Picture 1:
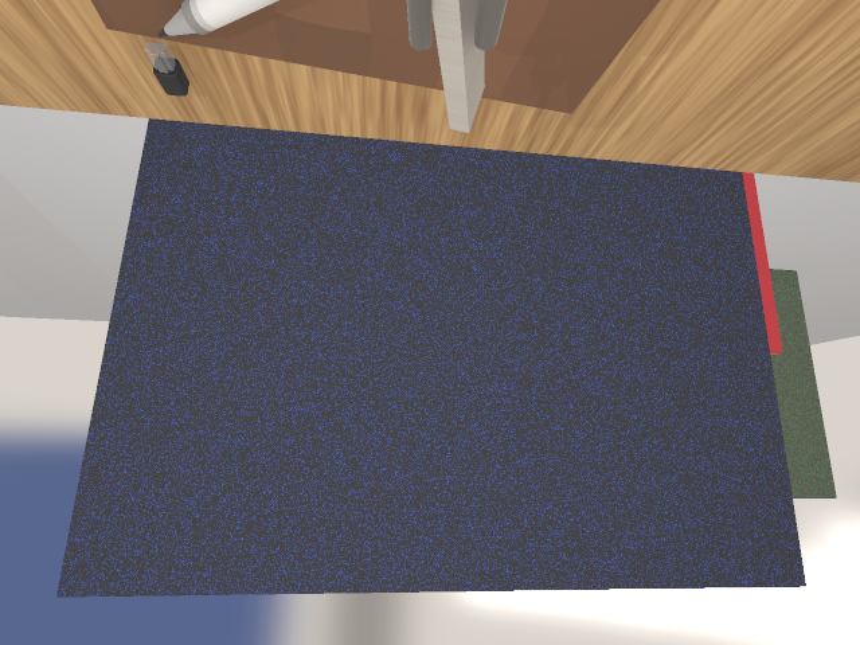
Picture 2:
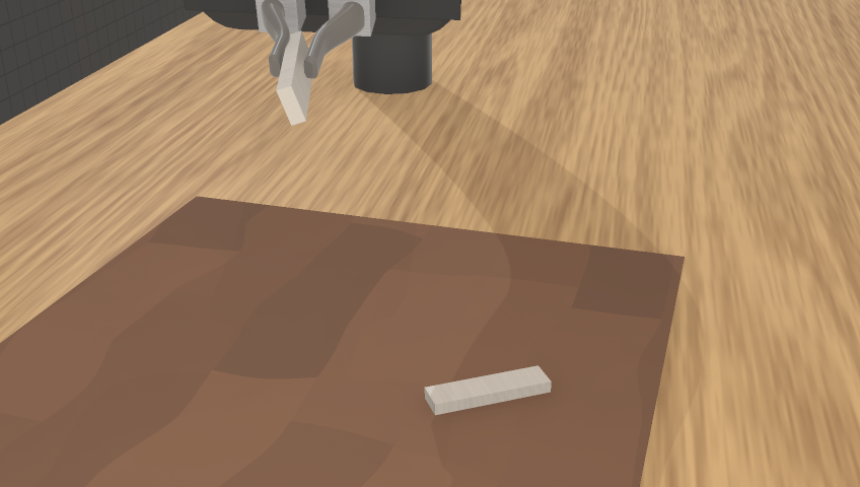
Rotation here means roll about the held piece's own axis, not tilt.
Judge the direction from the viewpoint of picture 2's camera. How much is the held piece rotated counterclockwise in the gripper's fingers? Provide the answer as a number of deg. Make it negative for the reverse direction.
18
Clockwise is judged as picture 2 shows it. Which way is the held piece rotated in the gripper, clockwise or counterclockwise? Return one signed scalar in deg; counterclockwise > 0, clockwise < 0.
18
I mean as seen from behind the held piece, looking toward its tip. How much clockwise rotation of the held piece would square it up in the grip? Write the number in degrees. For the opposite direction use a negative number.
-18
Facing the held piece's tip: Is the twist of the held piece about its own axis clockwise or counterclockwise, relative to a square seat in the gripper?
counterclockwise
